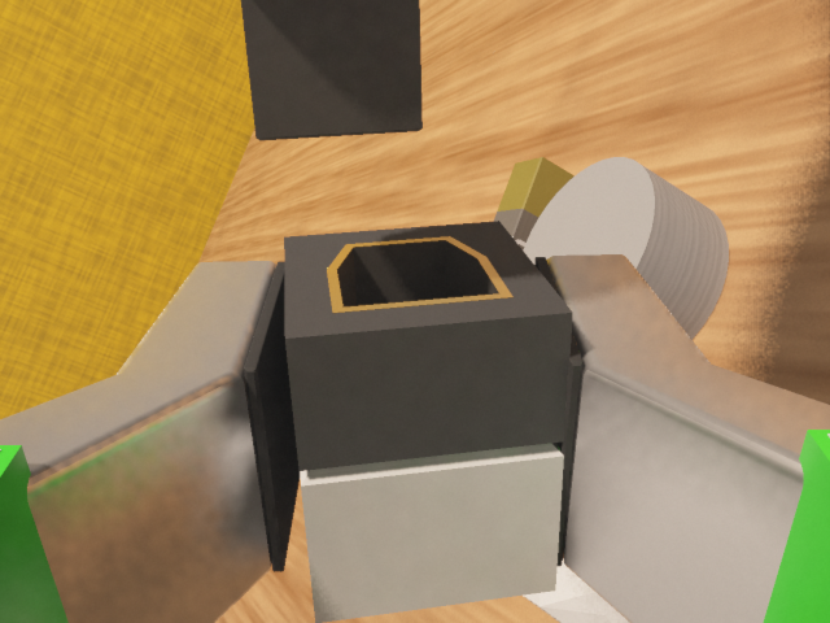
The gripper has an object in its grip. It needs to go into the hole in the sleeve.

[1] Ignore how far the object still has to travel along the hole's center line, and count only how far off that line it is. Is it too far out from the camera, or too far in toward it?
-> Too far in toward the camera, 1.2 mm.
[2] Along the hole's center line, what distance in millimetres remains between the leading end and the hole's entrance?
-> 13.7 mm
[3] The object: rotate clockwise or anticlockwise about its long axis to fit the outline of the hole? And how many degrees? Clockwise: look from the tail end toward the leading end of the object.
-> 0°
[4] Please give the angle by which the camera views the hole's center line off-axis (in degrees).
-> 68°
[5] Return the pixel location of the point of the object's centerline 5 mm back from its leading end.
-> (330, 54)
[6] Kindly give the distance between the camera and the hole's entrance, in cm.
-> 7.1 cm
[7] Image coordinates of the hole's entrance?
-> (410, 269)
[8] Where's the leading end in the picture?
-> (335, 119)
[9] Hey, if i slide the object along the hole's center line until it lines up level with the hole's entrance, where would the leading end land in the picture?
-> (346, 278)
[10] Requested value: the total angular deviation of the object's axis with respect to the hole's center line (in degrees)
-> 0°
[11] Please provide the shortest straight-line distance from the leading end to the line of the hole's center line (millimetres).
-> 5.8 mm
